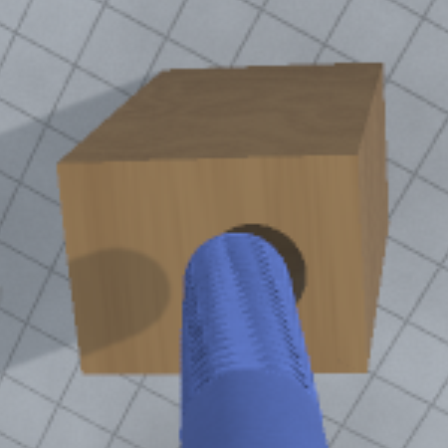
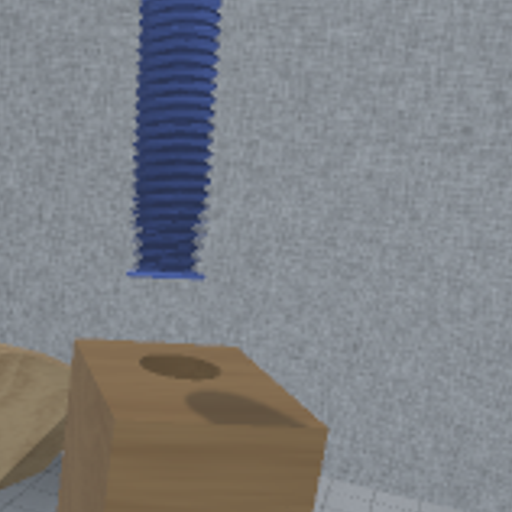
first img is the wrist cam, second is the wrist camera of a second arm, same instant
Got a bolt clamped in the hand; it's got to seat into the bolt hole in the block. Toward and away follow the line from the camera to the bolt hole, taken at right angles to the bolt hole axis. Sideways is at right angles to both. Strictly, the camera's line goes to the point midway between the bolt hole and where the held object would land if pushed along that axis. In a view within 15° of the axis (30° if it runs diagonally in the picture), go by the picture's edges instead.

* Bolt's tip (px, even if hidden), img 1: (235, 281)
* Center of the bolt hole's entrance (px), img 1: (255, 273)
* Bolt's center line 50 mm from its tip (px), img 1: (250, 423)
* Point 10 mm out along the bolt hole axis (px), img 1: (245, 295)
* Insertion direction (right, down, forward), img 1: [0.02, -0.31, 0.95]
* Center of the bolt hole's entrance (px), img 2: (180, 366)
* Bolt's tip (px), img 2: (165, 278)
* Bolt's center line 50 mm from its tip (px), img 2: (180, 17)
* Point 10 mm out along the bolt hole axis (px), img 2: (186, 319)
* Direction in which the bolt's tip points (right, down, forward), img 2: [-0.04, 1.00, 0.08]
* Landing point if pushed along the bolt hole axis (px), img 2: (154, 365)
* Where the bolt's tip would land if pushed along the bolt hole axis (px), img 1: (253, 242)

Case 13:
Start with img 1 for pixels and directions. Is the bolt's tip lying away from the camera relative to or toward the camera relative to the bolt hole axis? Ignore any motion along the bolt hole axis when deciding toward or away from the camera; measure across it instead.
Toward

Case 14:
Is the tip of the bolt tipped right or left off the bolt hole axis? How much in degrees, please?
Left, 9°

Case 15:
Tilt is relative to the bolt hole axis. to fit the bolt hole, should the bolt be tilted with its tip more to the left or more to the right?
right

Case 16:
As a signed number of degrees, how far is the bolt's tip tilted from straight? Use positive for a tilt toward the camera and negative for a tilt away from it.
-6°

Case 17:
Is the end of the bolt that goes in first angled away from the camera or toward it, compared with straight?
away

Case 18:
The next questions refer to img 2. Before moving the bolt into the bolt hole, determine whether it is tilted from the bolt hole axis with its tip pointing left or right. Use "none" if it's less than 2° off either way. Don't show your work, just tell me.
Right

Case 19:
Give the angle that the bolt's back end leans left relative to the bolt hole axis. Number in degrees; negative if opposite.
4
